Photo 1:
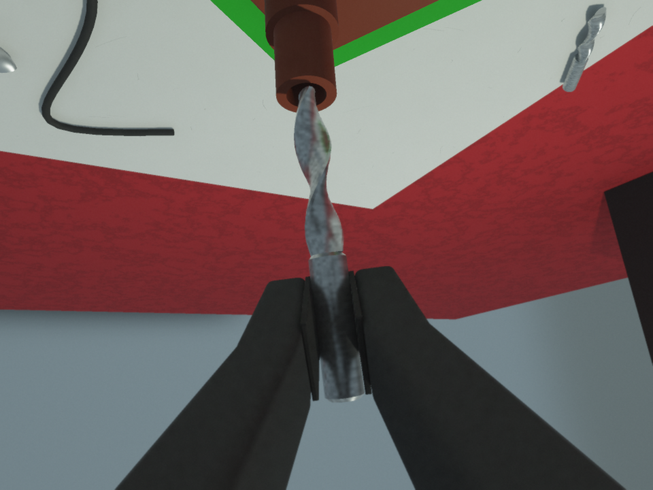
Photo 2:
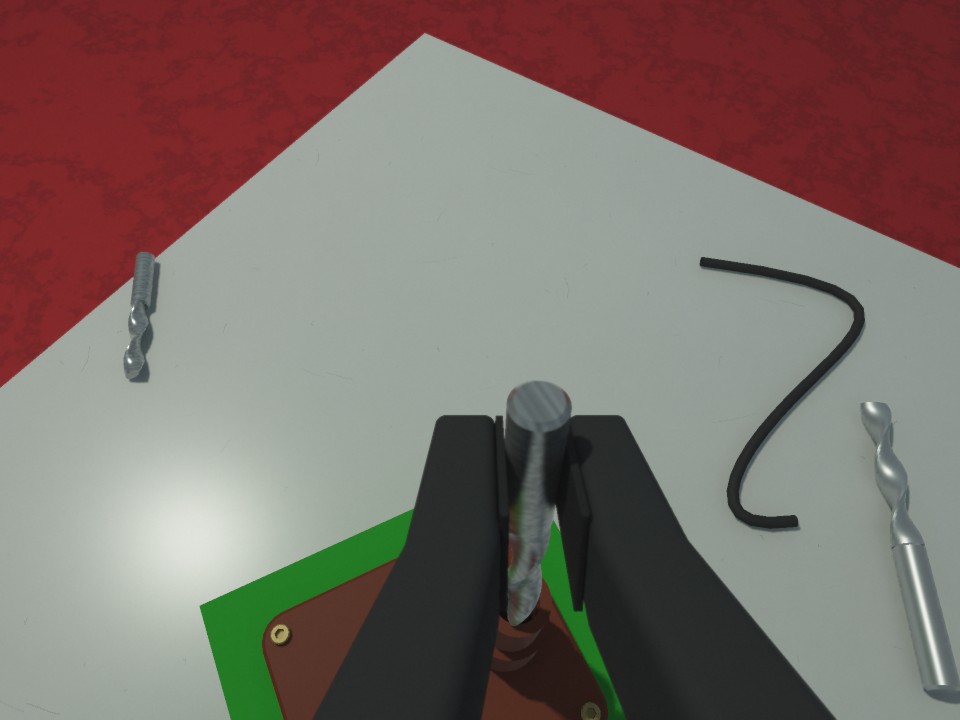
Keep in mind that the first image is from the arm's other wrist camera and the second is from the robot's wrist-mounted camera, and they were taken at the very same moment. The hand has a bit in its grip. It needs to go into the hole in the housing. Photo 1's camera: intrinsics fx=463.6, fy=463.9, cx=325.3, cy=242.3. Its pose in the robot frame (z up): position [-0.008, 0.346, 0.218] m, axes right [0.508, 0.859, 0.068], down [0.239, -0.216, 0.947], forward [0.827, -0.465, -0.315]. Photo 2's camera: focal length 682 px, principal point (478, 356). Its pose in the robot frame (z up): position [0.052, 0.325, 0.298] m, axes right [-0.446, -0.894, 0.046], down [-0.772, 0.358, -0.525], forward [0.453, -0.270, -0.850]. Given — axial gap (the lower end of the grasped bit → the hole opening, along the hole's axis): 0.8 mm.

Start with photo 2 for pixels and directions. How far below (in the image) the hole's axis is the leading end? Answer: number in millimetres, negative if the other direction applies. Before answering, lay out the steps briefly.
Leading end at (517, 605), hole at (517, 600)
Gap along the axis ≈ 0.8 mm
Pushed straight in, it lands at (516, 606)
Its miss has a component of 6.3 px down in the image
Scale that way ≈ 4.91 px/mm
Offset = 6.3 / 4.91 = 1.3 mm
=> 1.3
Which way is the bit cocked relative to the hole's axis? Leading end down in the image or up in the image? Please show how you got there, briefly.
Leading end at (517, 605)
50 mm back along its center line: (530, 481)
If it were straight, that would be at (548, 533)
The difference has a component of 52.9 px up in the image
At about 6.37 px/mm, that's 52.9 / 6.37 = 8.3 mm
Its rear end leans asin(8.3 / 50) = 10° that way, so its leading end points down in the image
=> Down
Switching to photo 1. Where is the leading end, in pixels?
(306, 95)
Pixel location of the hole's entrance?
(306, 95)
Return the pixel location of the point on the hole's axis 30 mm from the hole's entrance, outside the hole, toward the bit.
(313, 209)
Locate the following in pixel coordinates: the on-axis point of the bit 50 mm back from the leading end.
(333, 304)
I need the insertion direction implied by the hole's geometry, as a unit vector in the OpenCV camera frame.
[-0.07, -0.95, 0.31]
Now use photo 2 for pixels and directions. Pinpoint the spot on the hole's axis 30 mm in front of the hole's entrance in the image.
(533, 562)
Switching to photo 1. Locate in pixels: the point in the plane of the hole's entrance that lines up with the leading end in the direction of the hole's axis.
(306, 92)
